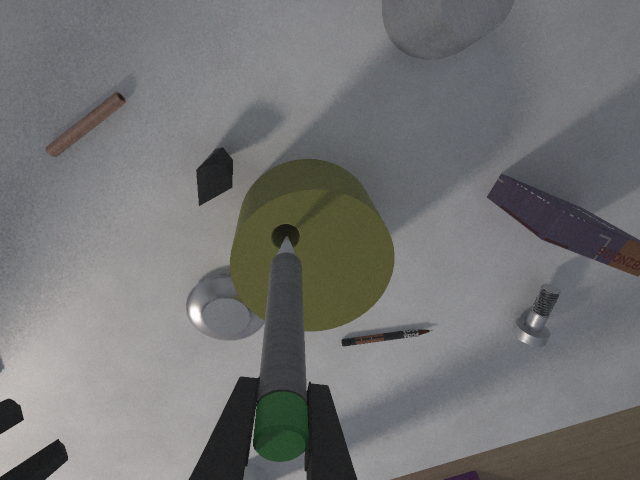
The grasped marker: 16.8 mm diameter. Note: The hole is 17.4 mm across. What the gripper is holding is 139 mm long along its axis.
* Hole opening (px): [286, 237]
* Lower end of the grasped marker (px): [286, 237]
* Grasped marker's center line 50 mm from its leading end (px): [285, 282]
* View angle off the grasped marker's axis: 26.8°
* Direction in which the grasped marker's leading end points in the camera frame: [-0.06, -0.46, 0.89]
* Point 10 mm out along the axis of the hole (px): [286, 244]
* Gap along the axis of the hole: 2.0 mm
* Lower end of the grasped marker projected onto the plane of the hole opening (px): [286, 235]
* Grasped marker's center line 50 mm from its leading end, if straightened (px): [288, 282]
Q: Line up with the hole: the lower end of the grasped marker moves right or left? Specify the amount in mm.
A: Left, 0.5 mm
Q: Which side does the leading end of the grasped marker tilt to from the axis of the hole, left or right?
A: Right
